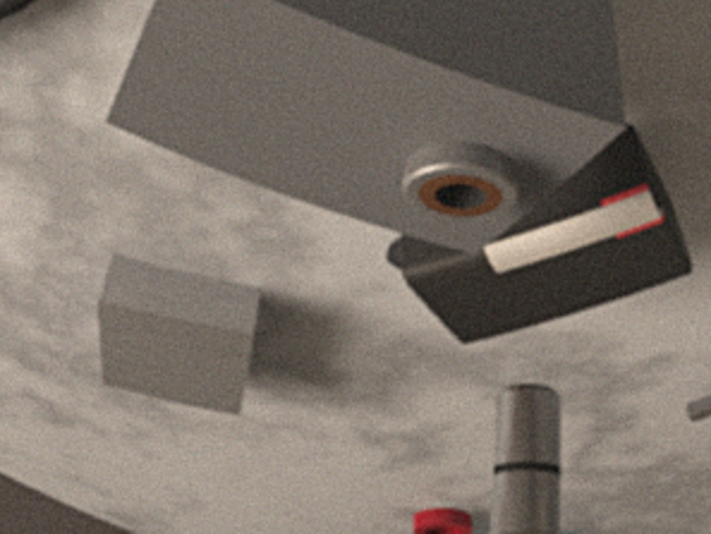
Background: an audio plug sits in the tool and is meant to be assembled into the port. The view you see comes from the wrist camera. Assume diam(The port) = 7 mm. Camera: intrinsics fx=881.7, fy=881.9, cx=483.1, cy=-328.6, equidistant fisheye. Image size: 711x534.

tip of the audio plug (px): [529, 389]
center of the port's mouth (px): [460, 196]
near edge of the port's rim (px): [460, 183]
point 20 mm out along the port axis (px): [452, 327]
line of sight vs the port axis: 58.8°
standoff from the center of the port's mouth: 33 mm
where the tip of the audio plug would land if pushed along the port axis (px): [529, 141]
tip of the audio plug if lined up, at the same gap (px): [446, 423]

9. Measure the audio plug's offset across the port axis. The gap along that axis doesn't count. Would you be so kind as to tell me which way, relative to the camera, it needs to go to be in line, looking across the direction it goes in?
Away from the camera

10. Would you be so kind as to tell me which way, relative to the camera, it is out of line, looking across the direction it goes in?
Toward the camera

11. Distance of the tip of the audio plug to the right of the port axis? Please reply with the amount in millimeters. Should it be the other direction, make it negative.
9

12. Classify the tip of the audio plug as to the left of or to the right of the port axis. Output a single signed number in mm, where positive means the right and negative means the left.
9
